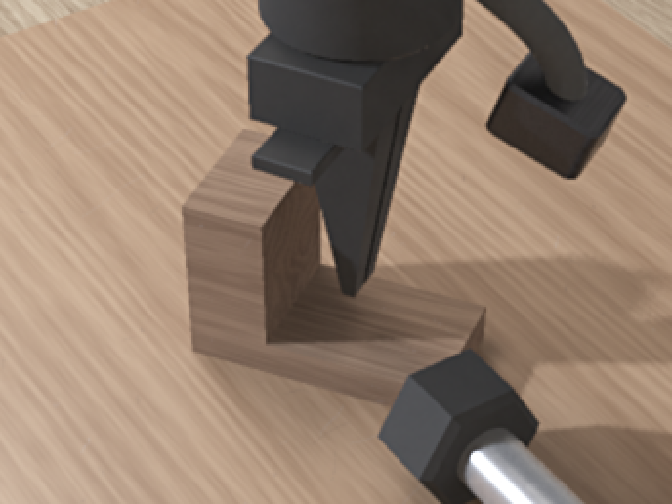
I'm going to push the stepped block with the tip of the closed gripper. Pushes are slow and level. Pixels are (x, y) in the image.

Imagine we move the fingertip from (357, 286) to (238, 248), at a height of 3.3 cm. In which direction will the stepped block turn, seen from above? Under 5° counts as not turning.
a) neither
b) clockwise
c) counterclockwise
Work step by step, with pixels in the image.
In the image, it goes mostly left.
The center of mass is at (293, 278). Projected to the push's height, it's at (292, 265).
The push's line passes through the center of mass.
Pushing left, through the center of mass, slides it with almost no turn.
Answer: a
